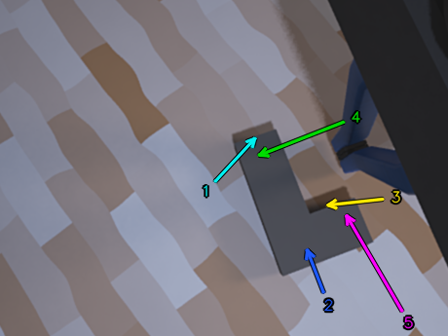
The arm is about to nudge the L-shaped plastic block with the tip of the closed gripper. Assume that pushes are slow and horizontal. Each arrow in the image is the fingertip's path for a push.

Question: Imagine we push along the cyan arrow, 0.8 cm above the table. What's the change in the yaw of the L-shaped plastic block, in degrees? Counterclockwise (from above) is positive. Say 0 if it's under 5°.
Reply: -21
